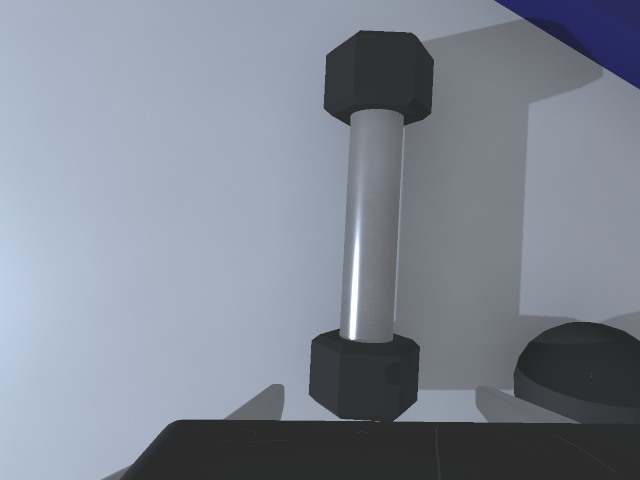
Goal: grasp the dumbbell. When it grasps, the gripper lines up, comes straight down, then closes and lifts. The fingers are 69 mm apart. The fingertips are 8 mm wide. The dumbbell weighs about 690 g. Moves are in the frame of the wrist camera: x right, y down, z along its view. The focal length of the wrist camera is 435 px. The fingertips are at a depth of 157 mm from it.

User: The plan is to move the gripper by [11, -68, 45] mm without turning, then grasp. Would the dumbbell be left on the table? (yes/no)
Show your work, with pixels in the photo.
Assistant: Open fingertips: [315, 214] and [463, 215]
Their height above the table: 16 mm
Way in: clear.
The fingers overlap it by 17 mm from their tips.
Width at the pads: 24 mm
Once gripped, the pads press on it head-on.
Weight: about 690 g
Center of mass: [371, 226], 6 mm horizontally from the middle of where it's gripped
The pads can hold that.
Answer: no

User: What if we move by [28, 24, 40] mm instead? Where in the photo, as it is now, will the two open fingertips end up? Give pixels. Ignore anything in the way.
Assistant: [352, 415] and [505, 417]

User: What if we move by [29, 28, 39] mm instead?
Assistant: [355, 426] and [509, 427]

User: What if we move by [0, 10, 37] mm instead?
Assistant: [291, 387] and [445, 388]

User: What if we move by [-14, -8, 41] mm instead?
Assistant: [260, 345] and [411, 346]

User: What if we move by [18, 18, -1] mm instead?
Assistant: [333, 445] and [525, 447]
